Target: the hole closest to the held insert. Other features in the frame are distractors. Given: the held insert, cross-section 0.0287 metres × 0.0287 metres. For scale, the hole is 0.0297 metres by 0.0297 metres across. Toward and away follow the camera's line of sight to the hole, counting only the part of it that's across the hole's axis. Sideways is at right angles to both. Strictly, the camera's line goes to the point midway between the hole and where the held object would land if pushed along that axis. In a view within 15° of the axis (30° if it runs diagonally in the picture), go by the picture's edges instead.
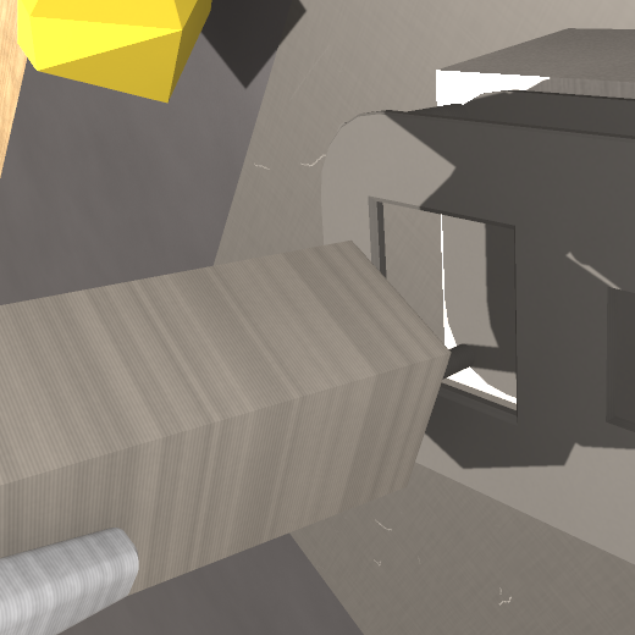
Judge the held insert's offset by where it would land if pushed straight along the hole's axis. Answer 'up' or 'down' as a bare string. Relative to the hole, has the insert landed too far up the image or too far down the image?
down
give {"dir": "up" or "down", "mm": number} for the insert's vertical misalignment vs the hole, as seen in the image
{"dir": "down", "mm": 5}
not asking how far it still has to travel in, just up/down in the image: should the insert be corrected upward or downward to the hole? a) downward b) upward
b
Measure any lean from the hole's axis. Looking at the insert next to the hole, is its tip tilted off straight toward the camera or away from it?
Its tip is tilted off toward the camera.
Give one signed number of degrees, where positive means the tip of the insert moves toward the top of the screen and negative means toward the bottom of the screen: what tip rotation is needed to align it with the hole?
6
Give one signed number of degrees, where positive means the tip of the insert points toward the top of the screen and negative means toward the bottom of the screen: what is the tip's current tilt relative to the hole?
-6
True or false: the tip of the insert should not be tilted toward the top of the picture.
False
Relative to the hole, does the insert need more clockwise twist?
No.
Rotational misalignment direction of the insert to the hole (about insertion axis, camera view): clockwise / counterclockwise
clockwise
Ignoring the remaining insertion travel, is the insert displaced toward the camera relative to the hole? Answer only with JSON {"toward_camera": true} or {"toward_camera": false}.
{"toward_camera": false}
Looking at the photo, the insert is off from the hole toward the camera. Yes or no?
No
